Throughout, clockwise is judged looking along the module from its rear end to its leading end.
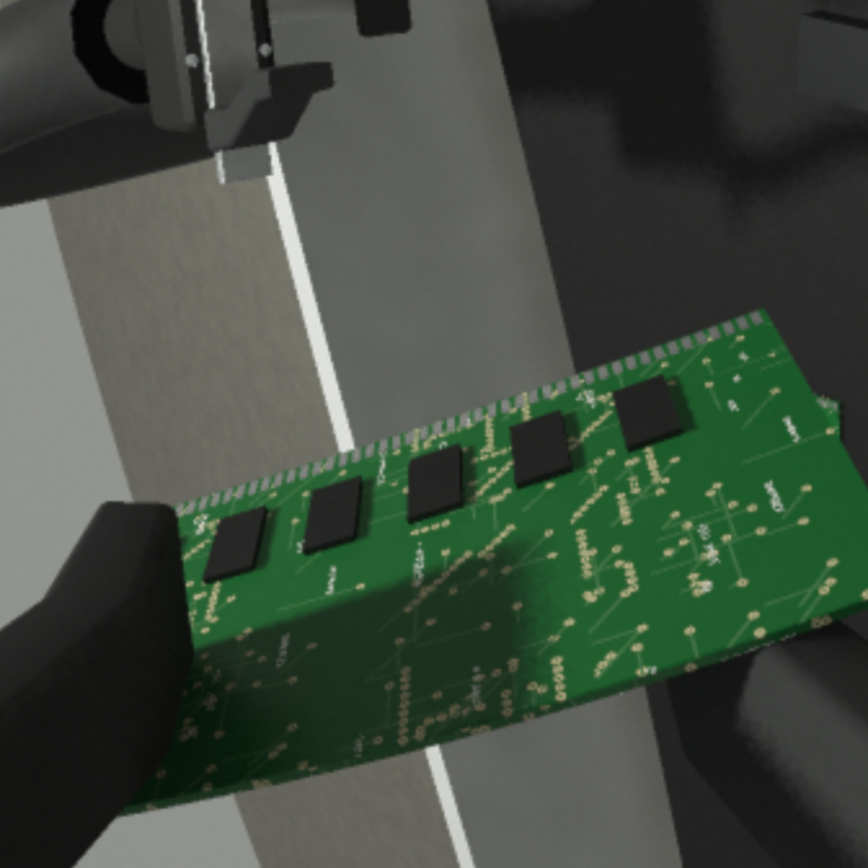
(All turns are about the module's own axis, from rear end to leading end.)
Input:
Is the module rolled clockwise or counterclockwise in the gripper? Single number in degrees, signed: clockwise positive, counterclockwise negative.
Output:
-21

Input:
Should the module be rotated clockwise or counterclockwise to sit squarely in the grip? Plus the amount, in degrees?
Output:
21° clockwise
